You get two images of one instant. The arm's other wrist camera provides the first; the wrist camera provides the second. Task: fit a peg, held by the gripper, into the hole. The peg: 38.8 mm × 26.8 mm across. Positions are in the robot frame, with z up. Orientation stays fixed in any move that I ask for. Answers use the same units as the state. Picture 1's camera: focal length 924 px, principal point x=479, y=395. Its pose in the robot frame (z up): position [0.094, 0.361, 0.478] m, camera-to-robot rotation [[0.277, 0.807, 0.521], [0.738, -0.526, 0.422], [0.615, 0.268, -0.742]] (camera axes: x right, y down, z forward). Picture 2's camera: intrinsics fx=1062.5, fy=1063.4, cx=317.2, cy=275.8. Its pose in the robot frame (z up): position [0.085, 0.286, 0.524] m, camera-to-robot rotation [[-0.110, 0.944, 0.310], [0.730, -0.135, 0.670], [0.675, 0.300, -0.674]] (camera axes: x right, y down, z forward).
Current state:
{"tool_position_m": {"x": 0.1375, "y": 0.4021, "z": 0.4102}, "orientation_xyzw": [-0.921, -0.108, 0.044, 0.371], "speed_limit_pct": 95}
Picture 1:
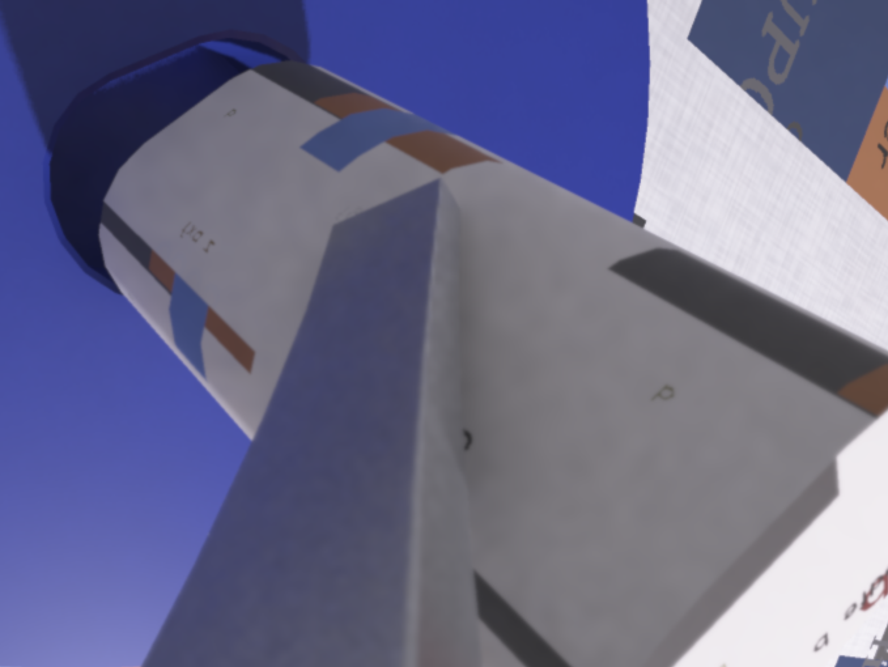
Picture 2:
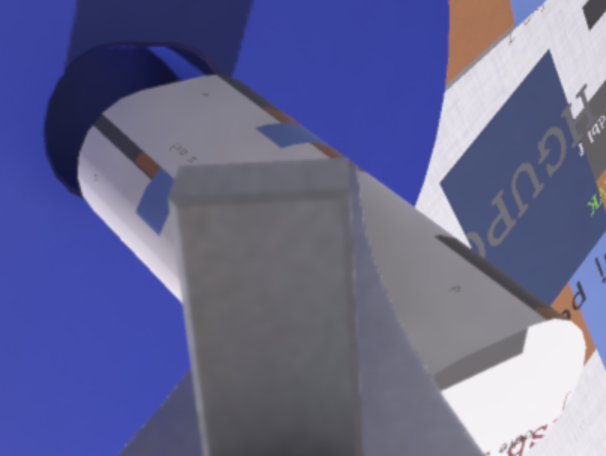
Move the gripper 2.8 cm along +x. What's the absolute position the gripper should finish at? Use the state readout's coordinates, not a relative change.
{"x": 0.1655, "y": 0.4021, "z": 0.4102}
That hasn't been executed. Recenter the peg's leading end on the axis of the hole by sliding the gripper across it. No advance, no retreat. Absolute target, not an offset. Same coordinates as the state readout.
{"x": 0.1351, "y": 0.4030, "z": 0.4102}
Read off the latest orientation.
[-0.921, -0.108, 0.044, 0.371]
